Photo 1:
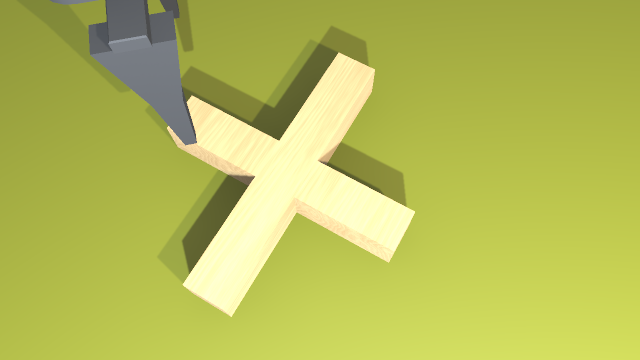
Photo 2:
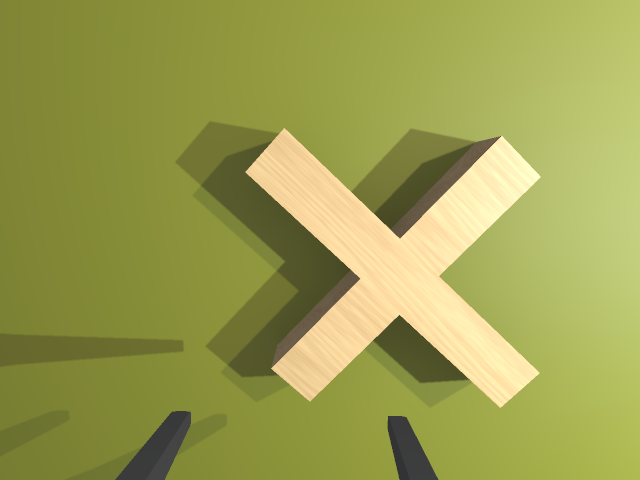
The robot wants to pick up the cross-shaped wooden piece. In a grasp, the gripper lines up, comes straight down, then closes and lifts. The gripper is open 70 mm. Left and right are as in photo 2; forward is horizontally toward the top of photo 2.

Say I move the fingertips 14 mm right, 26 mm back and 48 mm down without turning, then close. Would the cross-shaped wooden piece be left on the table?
Yes.

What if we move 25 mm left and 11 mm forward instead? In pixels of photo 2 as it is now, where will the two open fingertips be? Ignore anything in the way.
(117, 387) and (317, 391)

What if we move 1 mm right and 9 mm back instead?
(196, 438) and (390, 442)

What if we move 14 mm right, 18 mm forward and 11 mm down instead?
(235, 353) and (420, 357)

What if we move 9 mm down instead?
(199, 400) and (383, 405)
